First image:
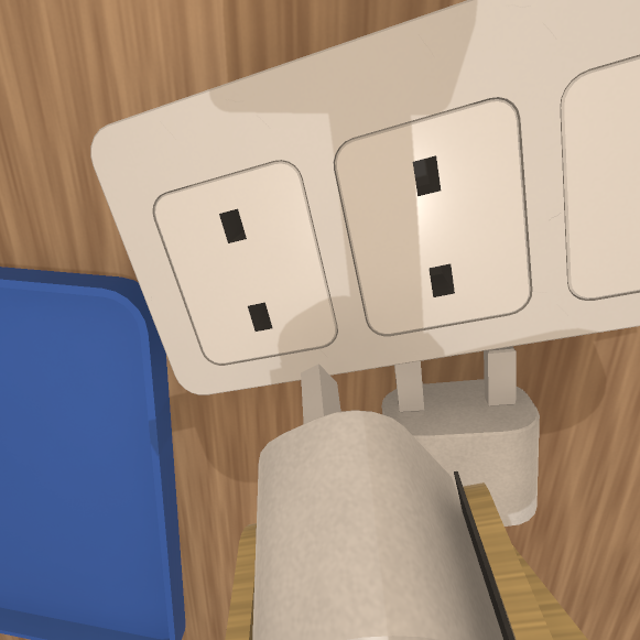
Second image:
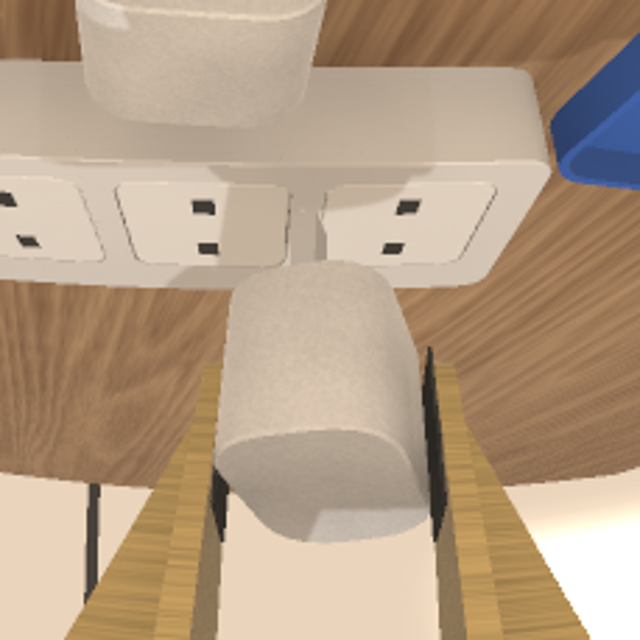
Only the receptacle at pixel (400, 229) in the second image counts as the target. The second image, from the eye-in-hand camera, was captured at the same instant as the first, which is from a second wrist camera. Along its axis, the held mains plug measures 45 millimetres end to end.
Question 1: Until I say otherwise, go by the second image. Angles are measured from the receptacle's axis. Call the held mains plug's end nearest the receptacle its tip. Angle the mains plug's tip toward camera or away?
toward

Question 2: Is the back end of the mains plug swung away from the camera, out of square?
No

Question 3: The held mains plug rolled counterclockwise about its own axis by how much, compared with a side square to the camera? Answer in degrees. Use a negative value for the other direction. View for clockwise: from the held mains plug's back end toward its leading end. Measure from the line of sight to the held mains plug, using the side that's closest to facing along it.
+16.4

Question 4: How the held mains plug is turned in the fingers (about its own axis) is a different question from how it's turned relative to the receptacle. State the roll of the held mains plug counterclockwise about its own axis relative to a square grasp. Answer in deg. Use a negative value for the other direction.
+16.3

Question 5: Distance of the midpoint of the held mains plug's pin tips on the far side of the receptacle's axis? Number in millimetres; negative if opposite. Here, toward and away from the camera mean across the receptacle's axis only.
-29.2

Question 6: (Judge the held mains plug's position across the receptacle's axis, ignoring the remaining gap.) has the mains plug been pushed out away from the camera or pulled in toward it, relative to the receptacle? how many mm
pulled in toward the camera, 29.2 mm

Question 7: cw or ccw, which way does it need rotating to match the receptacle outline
cw

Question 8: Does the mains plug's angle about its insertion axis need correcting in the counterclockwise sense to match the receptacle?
No.

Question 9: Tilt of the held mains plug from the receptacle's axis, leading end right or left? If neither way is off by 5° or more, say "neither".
neither
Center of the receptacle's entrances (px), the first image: (247, 273)
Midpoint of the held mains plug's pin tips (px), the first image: (349, 405)
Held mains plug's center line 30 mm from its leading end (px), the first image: (373, 560)
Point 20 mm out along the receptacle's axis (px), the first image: (223, 302)
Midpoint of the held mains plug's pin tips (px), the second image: (328, 264)
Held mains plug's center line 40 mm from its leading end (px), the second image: (327, 464)
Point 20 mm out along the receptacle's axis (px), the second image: (407, 316)
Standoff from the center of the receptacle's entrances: 18.6 mm
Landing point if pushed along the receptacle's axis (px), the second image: (324, 171)
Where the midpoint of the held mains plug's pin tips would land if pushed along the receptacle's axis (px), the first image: (350, 363)
